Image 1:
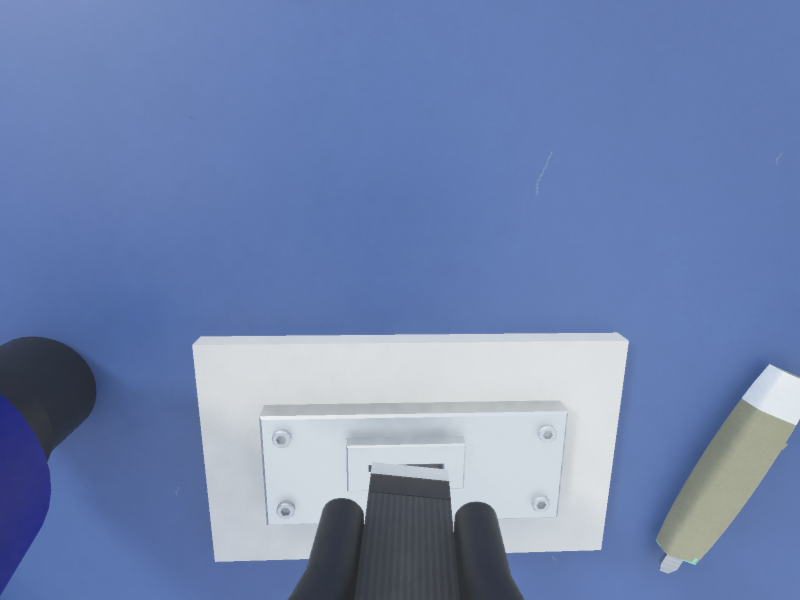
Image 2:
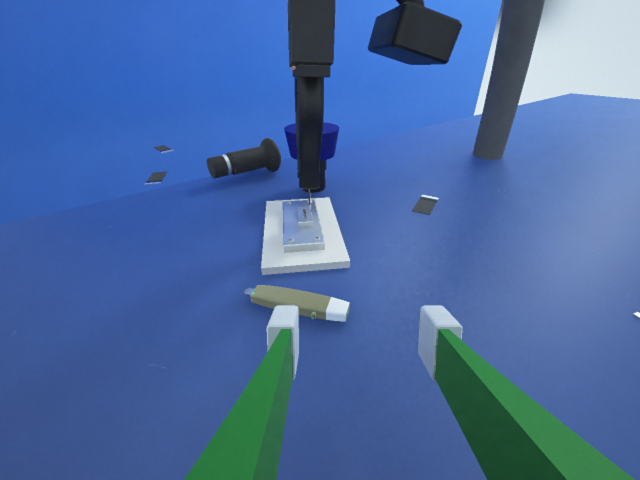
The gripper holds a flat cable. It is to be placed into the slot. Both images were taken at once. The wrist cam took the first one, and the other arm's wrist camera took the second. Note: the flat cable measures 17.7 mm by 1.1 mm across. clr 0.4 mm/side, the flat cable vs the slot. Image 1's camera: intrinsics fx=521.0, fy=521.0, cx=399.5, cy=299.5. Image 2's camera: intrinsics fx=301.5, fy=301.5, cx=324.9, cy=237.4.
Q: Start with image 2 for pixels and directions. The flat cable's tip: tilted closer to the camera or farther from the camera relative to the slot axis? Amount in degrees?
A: Closer, 4 degrees

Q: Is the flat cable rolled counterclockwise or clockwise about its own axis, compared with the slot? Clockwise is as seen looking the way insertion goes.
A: Clockwise

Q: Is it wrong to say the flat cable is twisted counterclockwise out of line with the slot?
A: Yes

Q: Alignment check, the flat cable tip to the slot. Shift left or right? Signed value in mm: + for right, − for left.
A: -5.4

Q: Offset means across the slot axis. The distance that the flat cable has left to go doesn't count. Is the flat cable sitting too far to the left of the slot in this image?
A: No

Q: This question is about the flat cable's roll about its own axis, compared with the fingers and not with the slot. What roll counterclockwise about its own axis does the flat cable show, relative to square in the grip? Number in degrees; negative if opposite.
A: -5

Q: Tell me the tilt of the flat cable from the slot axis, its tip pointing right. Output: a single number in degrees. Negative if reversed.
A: 4

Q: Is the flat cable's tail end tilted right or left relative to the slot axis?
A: Left
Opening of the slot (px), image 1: [406, 468]
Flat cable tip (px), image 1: [409, 467]
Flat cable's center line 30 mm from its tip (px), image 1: [408, 574]
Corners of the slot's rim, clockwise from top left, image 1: [368, 466], [443, 464], [443, 471], [369, 472]
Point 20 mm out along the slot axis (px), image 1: [411, 523]
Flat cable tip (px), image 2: [310, 205]
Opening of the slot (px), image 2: [304, 213]
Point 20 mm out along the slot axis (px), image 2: [303, 192]
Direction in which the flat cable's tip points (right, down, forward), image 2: [0.08, 0.88, 0.48]
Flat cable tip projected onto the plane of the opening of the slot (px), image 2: [310, 213]
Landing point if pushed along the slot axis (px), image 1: [407, 449]
